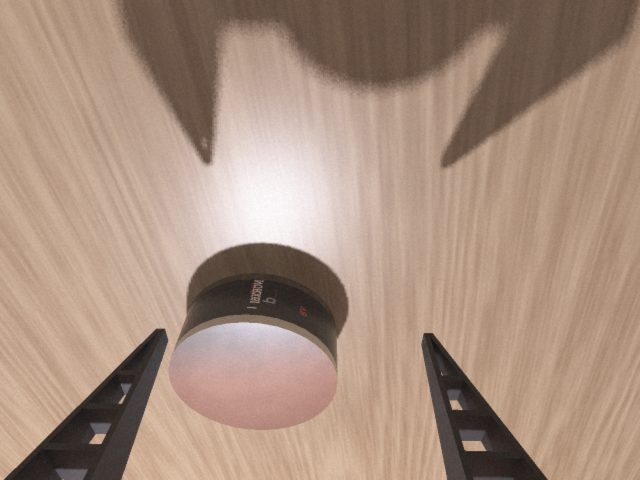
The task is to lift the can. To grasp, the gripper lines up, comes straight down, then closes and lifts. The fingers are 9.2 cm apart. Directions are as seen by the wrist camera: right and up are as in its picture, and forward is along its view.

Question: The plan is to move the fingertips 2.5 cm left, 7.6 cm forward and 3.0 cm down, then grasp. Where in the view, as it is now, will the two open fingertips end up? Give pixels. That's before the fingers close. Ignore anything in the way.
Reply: (170, 358) and (342, 361)

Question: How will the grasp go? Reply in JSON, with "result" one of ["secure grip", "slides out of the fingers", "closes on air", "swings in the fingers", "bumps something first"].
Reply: {"result": "secure grip"}
